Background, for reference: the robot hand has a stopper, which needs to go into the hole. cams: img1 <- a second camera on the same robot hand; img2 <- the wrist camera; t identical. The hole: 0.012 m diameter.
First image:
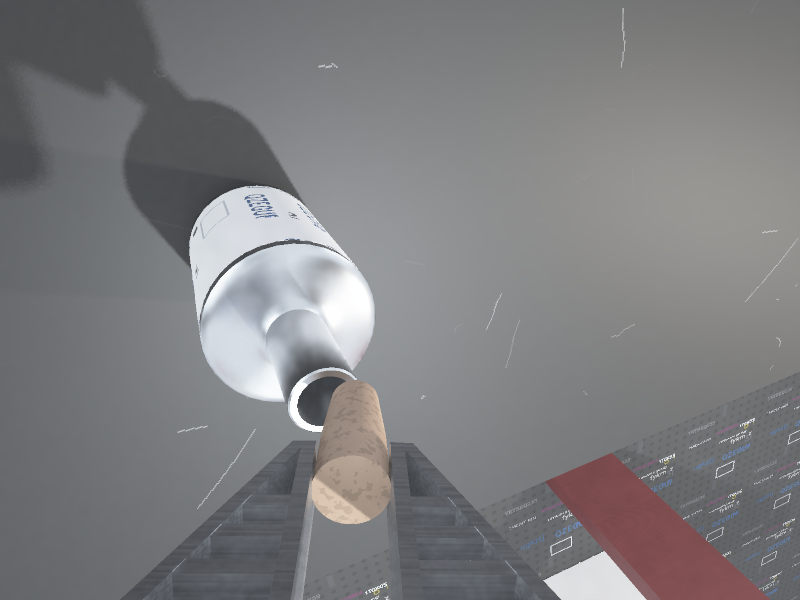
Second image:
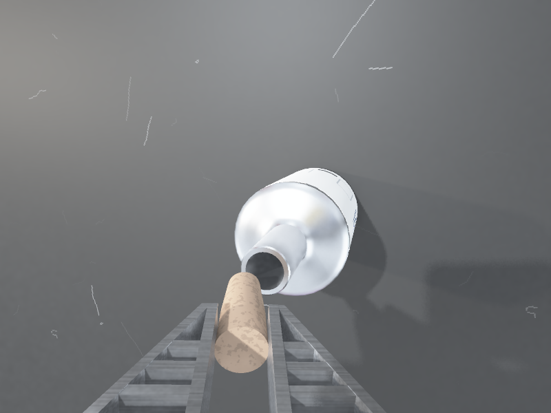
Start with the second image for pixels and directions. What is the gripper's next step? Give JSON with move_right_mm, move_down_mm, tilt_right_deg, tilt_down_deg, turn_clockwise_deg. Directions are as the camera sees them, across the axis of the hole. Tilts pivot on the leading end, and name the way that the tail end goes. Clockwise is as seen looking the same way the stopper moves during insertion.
{"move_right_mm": 4.5, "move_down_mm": -2.9, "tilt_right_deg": -17, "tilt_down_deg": -7, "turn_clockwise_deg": 0}
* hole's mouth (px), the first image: [325, 401]
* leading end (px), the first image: [354, 401]
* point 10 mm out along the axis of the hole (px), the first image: [338, 430]
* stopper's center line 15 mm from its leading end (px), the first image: [353, 442]
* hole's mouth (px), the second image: [264, 271]
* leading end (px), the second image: [244, 286]
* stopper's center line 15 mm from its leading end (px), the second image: [242, 315]
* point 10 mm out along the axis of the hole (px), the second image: [254, 283]
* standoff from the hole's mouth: 6 mm
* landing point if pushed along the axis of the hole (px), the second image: [250, 279]
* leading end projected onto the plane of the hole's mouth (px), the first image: [346, 385]
